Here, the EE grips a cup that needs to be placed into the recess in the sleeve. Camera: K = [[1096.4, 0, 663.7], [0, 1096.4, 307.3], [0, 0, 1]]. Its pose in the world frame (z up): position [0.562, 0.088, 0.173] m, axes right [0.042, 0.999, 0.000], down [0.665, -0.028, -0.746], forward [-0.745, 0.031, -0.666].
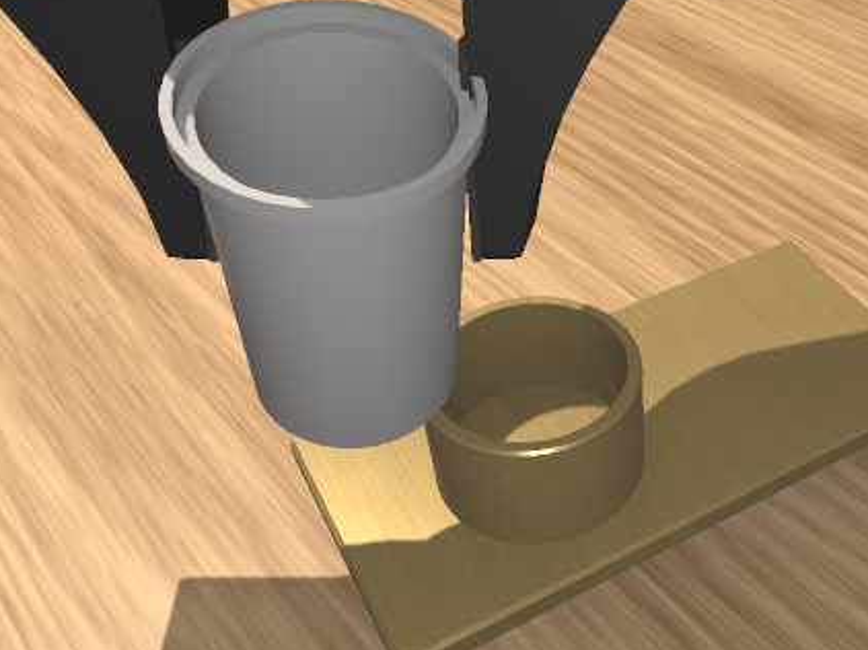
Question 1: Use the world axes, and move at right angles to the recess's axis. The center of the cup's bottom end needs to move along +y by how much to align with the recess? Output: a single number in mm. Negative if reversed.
+18.5
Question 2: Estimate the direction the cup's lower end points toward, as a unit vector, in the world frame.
[-0.16, -0.14, -0.98]
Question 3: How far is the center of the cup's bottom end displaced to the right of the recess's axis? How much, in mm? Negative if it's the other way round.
-20.4
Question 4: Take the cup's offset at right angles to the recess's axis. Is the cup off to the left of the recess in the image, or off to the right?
It's off to the left.
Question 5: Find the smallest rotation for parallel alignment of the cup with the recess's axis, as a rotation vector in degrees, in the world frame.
[8, -9, 0]
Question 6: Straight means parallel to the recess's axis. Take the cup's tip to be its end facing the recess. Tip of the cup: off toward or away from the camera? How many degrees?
Away, 11°
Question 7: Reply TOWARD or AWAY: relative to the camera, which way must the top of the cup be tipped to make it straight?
AWAY
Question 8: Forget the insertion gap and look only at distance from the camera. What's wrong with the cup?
Too close to the camera.
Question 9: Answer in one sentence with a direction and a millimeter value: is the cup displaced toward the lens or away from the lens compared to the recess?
It is displaced 6.3 mm toward the lens.
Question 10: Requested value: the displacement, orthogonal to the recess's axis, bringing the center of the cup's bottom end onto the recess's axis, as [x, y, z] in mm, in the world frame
[-10.8, 18.5, 0.0]
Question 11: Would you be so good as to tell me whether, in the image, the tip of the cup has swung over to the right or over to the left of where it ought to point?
It has swung 6° over to the left.
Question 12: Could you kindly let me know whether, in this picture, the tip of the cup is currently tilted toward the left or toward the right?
The tip is tilted toward the left.
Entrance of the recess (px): (529, 368)
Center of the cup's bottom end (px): (357, 364)
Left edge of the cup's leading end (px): (253, 377)
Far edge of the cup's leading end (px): (350, 289)
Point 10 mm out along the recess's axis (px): (523, 311)
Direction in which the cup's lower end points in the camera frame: [-0.15, 0.63, 0.77]
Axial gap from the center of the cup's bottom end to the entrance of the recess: 12.1 mm
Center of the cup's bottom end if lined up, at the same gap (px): (521, 298)
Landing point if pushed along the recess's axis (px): (375, 434)
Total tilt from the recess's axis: 12°
